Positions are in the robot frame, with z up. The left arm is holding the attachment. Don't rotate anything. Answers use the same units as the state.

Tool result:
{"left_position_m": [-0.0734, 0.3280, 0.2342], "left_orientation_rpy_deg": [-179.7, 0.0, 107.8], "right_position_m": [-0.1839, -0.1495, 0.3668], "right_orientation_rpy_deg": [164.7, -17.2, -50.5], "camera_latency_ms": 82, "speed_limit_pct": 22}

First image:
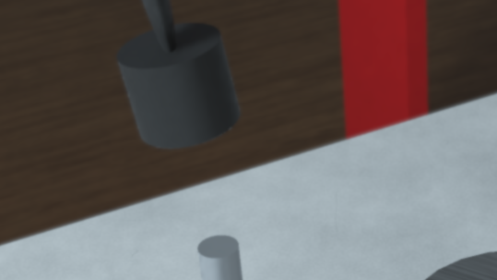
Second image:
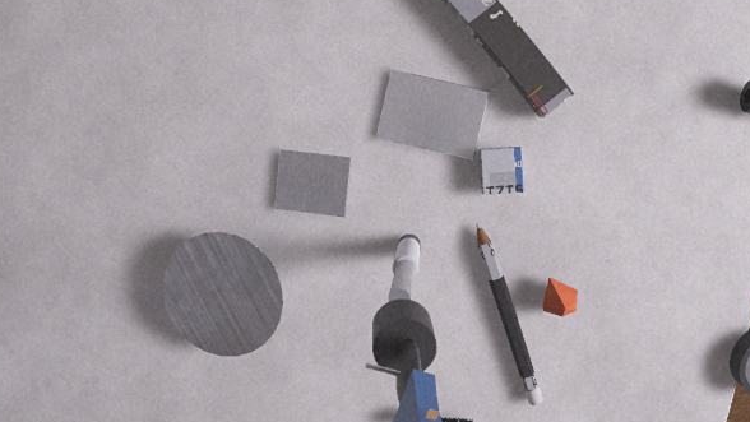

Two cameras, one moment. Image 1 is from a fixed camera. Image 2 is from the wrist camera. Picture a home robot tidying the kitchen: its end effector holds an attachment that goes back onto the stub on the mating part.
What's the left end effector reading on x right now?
-0.0734
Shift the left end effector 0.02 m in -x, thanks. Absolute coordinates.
[-0.0934, 0.3280, 0.2342]
